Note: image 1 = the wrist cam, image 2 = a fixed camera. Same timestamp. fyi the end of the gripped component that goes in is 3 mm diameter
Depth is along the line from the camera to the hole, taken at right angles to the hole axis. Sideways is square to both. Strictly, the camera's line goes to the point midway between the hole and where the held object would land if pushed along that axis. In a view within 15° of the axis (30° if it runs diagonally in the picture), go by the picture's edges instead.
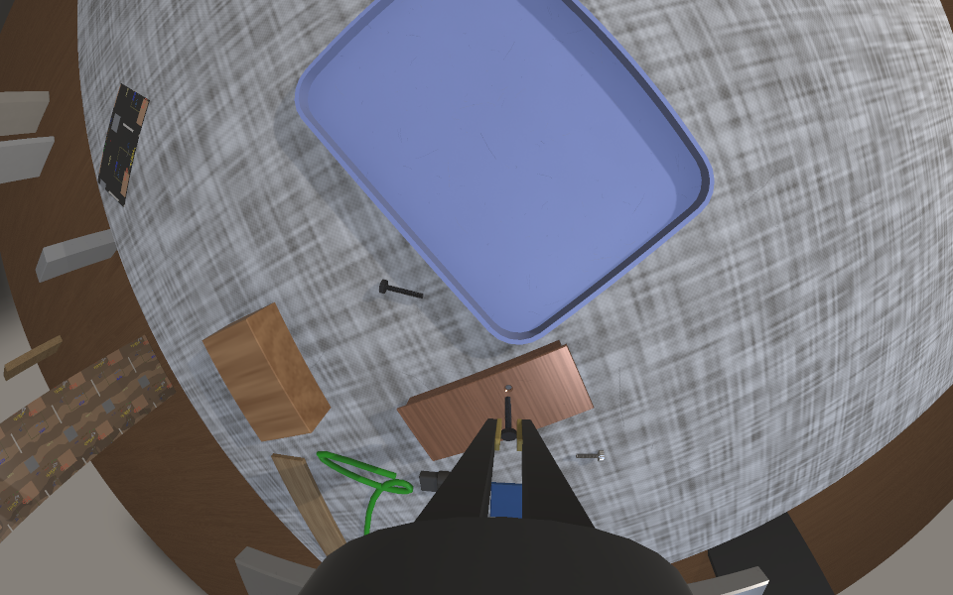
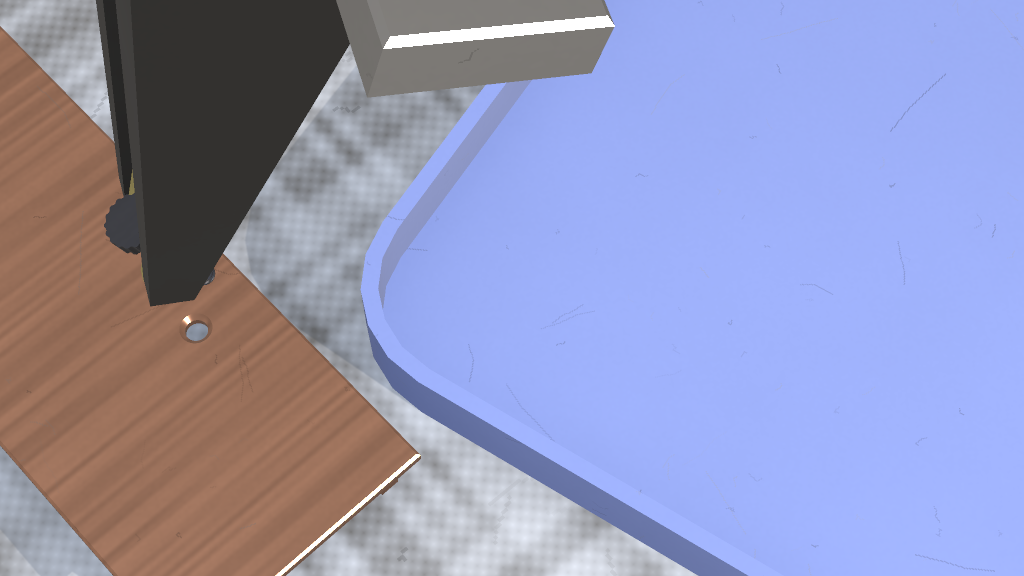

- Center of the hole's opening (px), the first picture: (508, 388)
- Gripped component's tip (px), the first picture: (507, 398)
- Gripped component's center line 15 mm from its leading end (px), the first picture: (508, 423)
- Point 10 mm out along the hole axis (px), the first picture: (507, 399)
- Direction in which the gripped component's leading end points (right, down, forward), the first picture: [0.02, -0.55, 0.83]
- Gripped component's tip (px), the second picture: (205, 275)
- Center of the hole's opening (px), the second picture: (195, 328)
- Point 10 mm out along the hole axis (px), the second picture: (184, 296)
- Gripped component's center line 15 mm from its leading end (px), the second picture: (156, 239)
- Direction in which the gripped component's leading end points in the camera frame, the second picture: [0.25, 0.30, 0.92]
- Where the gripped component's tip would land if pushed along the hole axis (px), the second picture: (221, 321)
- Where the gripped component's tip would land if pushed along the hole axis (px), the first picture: (508, 382)

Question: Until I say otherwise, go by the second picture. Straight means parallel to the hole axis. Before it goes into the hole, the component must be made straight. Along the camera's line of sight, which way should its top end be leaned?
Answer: Away from the camera

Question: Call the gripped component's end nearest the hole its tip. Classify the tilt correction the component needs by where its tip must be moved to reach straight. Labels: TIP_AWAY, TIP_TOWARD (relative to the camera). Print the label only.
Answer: TIP_TOWARD

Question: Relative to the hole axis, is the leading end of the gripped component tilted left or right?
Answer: Right

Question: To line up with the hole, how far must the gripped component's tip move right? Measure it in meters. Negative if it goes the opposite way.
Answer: -0.0036

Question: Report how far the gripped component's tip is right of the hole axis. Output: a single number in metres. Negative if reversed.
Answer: 0.0036

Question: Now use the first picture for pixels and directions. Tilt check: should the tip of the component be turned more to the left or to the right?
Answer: right

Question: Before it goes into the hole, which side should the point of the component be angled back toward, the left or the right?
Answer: It should be angled back toward the right.
